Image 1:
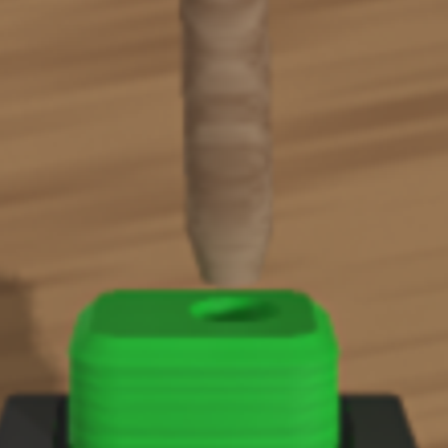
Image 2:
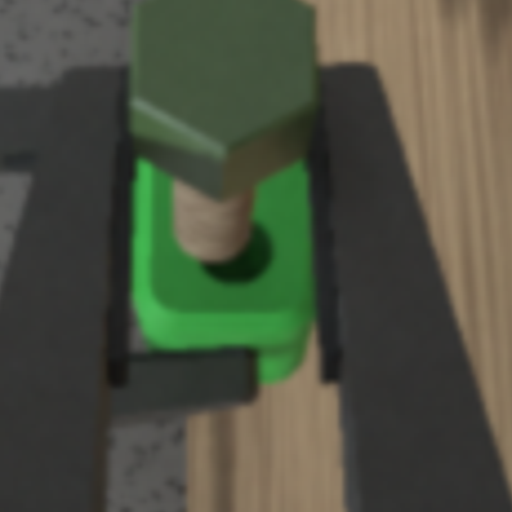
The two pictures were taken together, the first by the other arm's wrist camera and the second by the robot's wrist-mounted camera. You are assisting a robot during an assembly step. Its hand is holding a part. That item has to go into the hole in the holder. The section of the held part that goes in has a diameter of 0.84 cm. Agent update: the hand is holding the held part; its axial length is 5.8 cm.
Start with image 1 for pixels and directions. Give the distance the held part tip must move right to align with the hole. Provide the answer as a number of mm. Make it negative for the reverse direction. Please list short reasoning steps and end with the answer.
Tip at [230, 279], hole at [235, 309]
Gap along the axis ≈ 3.7 mm
Pushed straight in, it lands at [230, 317]
Its miss has a component of 4.8 px left
Scale that way ≈ 10.3 px/mm
Offset = 4.8 / 10.3 = 0.5 mm
Answer: 0.5
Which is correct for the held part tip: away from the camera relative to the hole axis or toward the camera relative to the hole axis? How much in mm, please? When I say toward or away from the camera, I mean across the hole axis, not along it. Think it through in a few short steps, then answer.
Image 1: tip at [230, 279], hole at [235, 309]
Image 2: tip at [211, 236], hole at [235, 247]
Let g be the gap along the axis, d the offset away from image 1's camera, and s the offset to the right in image 1
s ≈ -0.5 mm
In image 1 it looks 2.9 mm out along the axis: 0.96 g + 0.27 d = 2.9
In image 2 it looks -2.7 mm across the axis (right is positive): 1.0 d = -2.7
Solving: g = 3.8 mm, d = -2.7 mm
Answer: 2.7 mm toward
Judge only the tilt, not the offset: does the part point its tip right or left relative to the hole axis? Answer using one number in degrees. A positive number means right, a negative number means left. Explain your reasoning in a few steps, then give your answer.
Tip at [230, 279]
20 mm back along its center line: [226, 71]
If it were straight, that would be at [231, 72]
The difference has a component of 5.4 px left
At about 10.67 px/mm, that's 5.4 / 10.67 = 0.5 mm
Its rear end leans asin(0.5 / 20) = 1° that way, so its tip points right
Answer: 1
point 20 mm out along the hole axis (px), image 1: [236, 107]
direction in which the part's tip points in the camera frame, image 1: [0.02, 0.99, 0.10]
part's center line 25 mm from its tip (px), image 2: [216, 171]
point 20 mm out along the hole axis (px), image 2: [236, 204]
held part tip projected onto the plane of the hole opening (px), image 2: [211, 243]
